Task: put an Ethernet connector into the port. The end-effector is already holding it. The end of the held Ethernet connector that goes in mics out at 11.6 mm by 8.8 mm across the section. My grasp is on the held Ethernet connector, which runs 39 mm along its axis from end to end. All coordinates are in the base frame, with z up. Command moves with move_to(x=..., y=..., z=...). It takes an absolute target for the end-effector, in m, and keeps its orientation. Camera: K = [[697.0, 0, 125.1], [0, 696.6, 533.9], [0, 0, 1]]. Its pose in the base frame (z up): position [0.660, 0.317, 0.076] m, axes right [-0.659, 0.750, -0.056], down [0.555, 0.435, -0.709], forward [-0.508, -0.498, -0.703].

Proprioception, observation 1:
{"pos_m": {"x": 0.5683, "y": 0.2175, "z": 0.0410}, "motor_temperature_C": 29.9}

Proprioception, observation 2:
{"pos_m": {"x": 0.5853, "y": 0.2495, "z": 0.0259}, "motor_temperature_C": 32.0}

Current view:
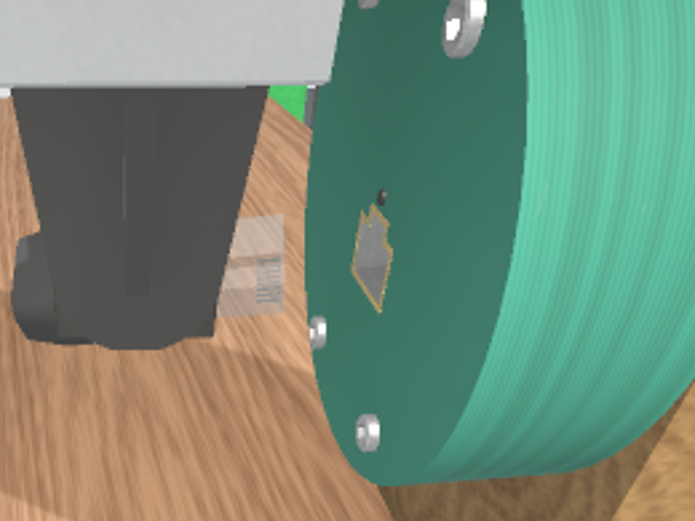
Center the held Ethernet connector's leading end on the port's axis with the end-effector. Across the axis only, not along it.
move_to(x=0.5860, y=0.2501, z=0.0257)
